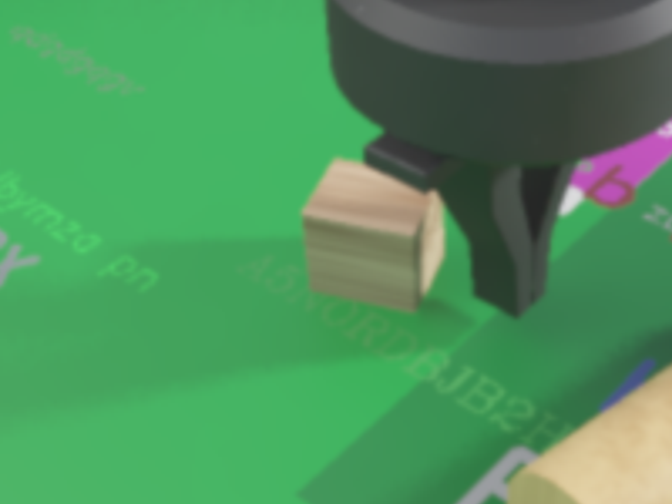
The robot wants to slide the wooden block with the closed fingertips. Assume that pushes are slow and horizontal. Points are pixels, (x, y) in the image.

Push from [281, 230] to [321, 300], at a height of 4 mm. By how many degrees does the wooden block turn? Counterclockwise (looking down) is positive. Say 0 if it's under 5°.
33
